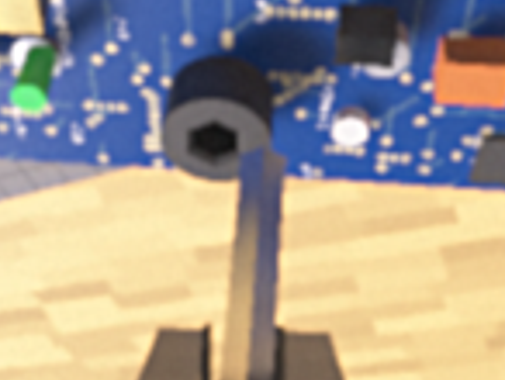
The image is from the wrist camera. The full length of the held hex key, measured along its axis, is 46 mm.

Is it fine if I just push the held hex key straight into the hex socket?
No. Shift the held hex key 6 mm to the left and 5 mm away from the viewer. Then guide it straight in.
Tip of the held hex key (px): (263, 163)
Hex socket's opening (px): (215, 143)
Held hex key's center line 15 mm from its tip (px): (255, 264)
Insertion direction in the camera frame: [0.09, -0.81, 0.58]
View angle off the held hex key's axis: 44°
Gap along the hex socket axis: 7 mm
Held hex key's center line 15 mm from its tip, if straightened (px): (253, 265)
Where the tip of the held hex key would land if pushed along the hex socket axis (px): (267, 119)
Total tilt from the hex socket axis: 1°
